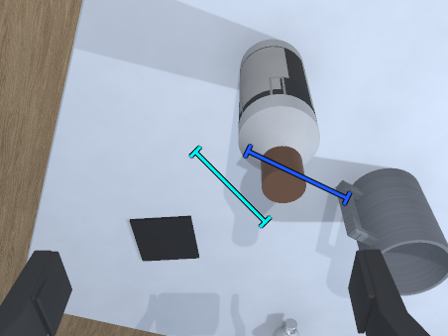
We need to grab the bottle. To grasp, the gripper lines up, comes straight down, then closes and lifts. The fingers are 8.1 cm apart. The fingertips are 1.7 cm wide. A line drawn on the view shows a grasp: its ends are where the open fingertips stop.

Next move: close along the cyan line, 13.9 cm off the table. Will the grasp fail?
Yes.
